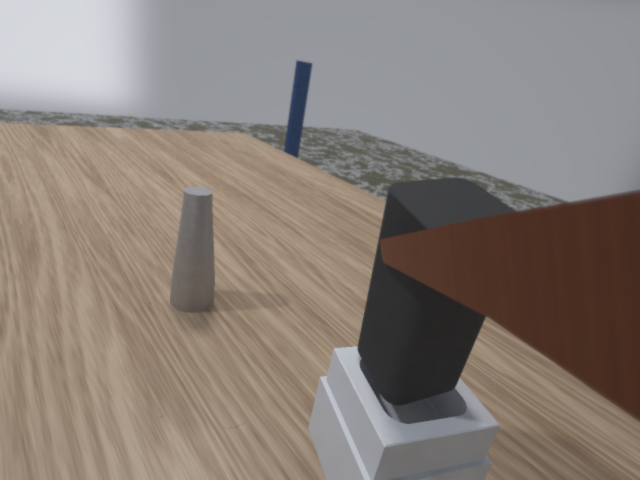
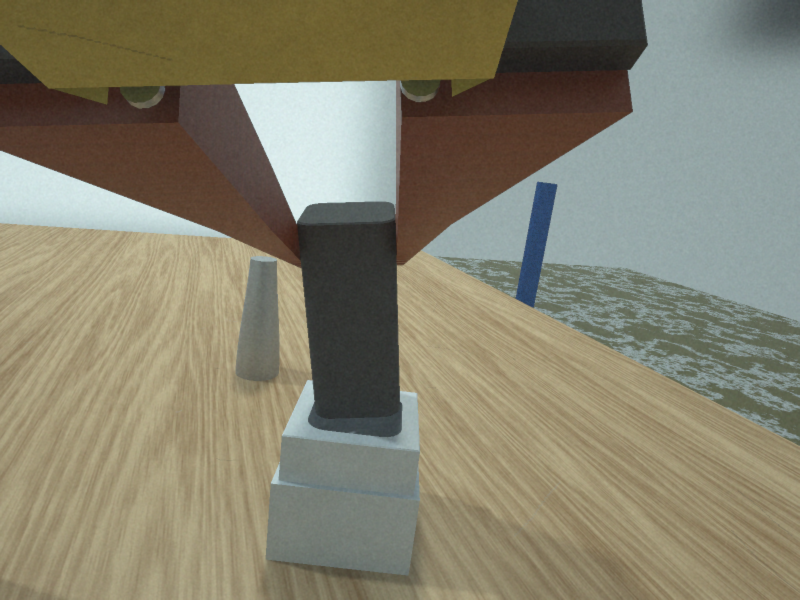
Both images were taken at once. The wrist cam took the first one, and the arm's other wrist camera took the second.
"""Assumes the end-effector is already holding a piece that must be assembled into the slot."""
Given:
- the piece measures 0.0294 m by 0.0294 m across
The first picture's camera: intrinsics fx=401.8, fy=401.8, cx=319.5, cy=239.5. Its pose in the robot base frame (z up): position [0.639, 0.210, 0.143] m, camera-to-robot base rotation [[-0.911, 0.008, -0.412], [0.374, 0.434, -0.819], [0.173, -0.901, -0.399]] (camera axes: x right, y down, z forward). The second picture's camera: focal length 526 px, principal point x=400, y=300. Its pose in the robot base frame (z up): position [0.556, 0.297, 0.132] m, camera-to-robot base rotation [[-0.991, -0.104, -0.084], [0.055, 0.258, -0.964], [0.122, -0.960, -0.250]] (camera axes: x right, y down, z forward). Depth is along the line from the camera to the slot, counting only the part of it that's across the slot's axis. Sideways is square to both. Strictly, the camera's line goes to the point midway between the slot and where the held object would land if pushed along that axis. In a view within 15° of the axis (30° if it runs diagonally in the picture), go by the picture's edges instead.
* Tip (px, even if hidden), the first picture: x=405, y=364
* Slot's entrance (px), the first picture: x=411, y=383
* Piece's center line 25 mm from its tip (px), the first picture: x=420, y=315
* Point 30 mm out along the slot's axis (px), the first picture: x=435, y=313
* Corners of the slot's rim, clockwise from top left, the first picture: x=353, y=356, x=424, y=350, x=475, y=413, x=393, y=426
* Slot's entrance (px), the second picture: x=357, y=411
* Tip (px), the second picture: x=359, y=395
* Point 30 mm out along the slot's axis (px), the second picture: x=366, y=331
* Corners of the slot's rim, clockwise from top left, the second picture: x=319, y=387, x=402, y=397, x=401, y=439, x=304, y=428
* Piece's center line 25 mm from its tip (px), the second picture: x=355, y=332
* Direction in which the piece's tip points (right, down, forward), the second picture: [0.02, 0.92, 0.38]
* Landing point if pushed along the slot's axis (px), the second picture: x=358, y=404
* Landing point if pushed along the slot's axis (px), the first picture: x=402, y=372
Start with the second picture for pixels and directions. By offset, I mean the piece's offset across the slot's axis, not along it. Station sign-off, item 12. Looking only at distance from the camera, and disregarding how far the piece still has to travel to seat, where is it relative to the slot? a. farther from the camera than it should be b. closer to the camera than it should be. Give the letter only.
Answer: a
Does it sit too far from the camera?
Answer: Yes.
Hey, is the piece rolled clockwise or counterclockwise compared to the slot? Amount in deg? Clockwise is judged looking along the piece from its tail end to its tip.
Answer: 3° counterclockwise
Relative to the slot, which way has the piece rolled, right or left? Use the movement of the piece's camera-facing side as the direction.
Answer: Right
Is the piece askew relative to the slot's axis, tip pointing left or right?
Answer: Right
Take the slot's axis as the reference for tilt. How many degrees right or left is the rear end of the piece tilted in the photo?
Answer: 8° left.
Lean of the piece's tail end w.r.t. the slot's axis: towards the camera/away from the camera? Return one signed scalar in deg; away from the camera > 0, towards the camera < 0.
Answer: -8
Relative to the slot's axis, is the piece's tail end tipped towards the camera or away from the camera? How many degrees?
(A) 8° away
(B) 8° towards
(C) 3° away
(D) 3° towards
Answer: B
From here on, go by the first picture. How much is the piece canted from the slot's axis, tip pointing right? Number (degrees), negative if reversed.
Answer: 1
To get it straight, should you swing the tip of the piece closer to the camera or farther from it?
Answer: closer
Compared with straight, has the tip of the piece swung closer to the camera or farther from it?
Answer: farther
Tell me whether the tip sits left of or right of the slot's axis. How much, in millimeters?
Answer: 4.0 mm left
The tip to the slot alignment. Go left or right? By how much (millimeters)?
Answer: 4.0 mm right
